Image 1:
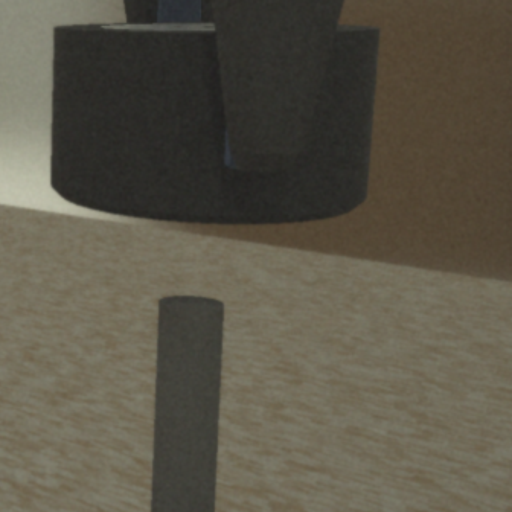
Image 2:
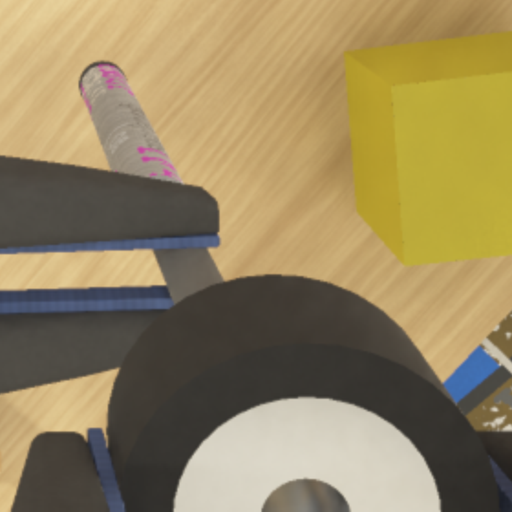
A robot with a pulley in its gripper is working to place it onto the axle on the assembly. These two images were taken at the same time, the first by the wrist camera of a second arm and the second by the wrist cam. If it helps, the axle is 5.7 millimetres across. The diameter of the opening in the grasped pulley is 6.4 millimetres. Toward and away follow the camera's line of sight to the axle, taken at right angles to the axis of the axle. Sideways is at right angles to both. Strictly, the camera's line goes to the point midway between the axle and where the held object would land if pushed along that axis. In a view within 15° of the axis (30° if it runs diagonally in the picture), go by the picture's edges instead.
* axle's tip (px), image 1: [191, 302]
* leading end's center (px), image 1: [202, 195]
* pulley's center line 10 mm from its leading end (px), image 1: [208, 83]
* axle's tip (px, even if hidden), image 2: [234, 368]
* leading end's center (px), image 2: [270, 426]
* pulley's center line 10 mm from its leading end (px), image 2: [293, 486]
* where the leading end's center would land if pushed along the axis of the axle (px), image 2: [246, 377]
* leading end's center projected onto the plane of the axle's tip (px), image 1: [198, 299]
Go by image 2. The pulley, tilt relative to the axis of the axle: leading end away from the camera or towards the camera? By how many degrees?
away, 1.3°
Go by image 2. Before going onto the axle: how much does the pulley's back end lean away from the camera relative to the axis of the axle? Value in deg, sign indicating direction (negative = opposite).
-1.3
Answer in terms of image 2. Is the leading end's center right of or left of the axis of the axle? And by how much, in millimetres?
right, 0.6 mm
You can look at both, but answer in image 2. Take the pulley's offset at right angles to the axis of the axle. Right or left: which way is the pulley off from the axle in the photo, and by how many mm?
Right, 0.6 mm
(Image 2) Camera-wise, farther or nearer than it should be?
Farther
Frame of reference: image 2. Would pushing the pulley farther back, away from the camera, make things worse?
Yes
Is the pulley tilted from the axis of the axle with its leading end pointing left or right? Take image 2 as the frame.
right
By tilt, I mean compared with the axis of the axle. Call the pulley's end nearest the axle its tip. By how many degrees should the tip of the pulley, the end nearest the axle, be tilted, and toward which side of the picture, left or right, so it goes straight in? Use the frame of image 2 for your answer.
2.3° to the left
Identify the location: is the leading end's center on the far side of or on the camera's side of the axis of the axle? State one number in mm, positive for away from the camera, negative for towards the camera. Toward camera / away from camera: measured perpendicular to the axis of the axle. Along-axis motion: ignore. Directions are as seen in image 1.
+1.3
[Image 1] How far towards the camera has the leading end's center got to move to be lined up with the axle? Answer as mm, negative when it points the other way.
+1.3
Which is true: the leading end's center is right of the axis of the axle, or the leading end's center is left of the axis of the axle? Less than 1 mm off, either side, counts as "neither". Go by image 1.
neither
